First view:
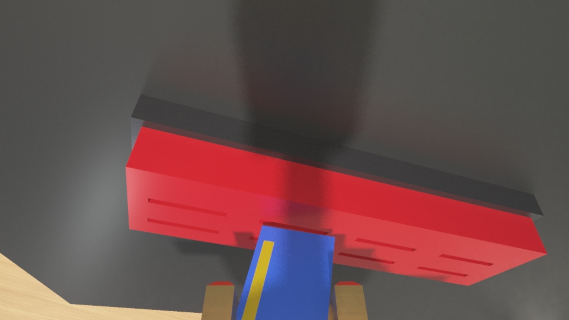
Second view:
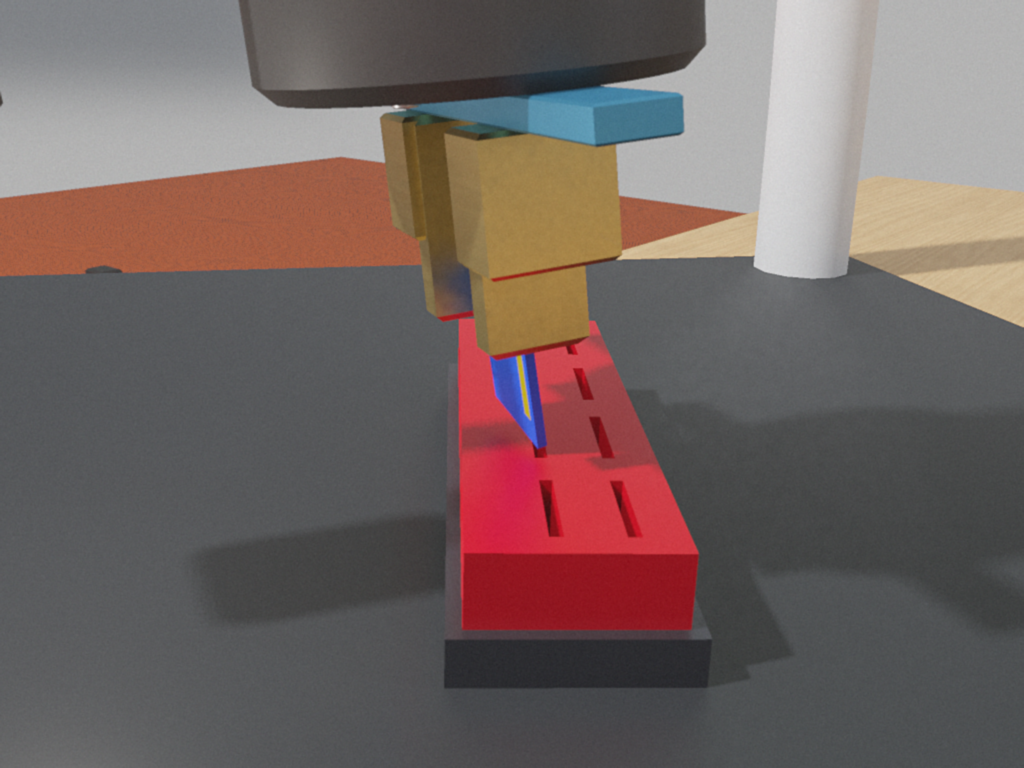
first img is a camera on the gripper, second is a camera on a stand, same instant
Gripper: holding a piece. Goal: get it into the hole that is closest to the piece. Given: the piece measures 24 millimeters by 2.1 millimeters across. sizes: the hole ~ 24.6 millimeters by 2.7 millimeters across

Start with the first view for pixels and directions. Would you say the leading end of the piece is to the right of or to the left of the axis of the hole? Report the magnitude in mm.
right, 1.3 mm

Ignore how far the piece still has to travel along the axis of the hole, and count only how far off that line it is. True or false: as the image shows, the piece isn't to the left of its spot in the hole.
True

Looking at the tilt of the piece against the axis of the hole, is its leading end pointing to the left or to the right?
right

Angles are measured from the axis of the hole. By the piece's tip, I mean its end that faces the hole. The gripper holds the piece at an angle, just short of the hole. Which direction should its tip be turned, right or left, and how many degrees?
Left, 8 degrees

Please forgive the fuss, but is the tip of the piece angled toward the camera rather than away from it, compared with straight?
No

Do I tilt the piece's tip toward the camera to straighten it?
Yes.

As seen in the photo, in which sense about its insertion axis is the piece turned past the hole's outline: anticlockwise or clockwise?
anticlockwise

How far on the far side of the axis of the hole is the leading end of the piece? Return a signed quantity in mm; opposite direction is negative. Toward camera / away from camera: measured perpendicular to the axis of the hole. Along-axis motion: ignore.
-3.4

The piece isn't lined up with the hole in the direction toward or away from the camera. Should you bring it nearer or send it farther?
Farther
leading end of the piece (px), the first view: (298, 232)
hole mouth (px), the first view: (294, 227)
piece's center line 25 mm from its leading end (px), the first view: (284, 304)
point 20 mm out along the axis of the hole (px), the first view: (292, 287)
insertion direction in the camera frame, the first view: [0.04, -0.79, 0.61]
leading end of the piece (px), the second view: (520, 420)
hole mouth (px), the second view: (537, 435)
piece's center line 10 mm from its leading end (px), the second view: (514, 381)
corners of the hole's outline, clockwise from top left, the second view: (527, 415), (539, 416), (547, 457), (534, 457)
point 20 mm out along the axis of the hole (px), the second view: (540, 347)
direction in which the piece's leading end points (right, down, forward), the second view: [0.13, 0.85, 0.52]
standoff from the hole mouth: 3.5 mm
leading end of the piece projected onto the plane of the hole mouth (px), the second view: (520, 435)
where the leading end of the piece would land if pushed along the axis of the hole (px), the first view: (298, 223)

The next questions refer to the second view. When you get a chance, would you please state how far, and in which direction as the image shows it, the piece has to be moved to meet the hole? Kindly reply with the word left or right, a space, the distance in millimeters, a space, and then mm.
right 3.7 mm

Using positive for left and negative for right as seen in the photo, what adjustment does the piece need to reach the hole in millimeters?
-3.7 mm
